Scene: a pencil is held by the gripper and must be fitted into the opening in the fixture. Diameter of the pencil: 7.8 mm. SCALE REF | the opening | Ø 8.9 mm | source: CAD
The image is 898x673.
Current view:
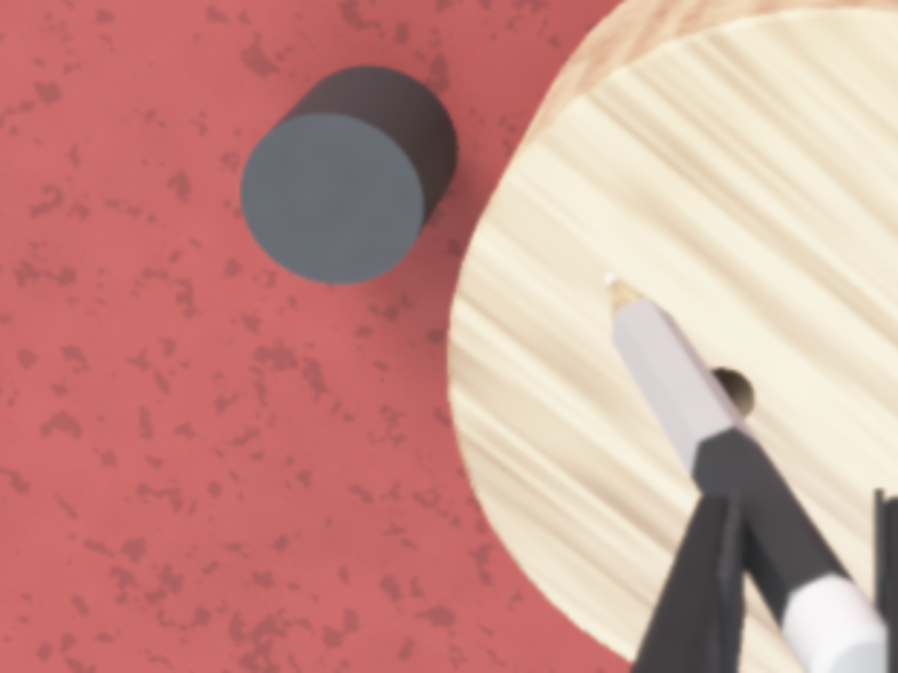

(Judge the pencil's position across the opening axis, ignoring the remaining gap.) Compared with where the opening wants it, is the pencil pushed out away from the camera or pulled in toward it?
Pulled in
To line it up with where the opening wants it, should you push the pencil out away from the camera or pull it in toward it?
Push out
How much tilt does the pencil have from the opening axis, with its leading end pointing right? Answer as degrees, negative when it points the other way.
-19
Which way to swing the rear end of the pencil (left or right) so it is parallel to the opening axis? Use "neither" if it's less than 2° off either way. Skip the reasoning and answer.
Left
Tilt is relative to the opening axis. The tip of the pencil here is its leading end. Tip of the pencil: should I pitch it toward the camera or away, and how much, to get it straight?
Toward, 4°
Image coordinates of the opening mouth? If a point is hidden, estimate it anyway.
(722, 397)
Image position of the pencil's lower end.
(608, 275)
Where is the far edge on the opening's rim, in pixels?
(715, 427)
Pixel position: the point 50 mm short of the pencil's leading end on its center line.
(715, 444)
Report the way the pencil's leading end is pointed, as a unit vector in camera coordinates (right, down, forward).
[-0.35, -0.30, 0.89]
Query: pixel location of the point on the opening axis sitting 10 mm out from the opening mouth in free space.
(717, 431)
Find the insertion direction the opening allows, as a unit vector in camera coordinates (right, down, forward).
[-0.02, -0.32, 0.95]
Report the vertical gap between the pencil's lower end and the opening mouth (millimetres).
5.5 mm
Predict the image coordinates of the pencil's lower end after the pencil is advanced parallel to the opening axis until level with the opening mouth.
(613, 259)
